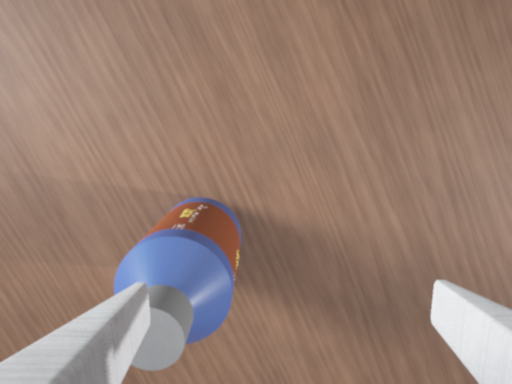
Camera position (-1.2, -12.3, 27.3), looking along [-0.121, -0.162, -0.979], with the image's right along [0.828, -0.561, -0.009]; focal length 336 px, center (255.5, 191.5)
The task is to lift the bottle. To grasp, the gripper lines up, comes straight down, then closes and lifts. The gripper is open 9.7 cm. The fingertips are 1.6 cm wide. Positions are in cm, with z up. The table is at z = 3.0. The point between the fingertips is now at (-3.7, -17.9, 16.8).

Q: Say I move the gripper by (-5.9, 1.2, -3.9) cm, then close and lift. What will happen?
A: It's held firmly, and lifts cleanly.

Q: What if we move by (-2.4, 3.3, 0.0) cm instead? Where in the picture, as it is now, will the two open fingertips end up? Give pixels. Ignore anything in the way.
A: (32, 265) and (321, 263)

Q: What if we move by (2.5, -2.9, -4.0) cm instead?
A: (256, 276) and (466, 275)

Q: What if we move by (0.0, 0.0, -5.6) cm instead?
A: (184, 244) and (376, 243)

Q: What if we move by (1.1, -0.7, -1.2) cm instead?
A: (192, 286) and (450, 284)

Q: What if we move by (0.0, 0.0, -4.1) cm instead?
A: (177, 256) and (387, 254)

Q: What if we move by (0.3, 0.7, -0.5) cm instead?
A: (148, 276) and (424, 274)

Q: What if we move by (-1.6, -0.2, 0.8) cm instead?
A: (105, 344) and (402, 342)

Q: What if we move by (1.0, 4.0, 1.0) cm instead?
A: (79, 201) and (414, 197)
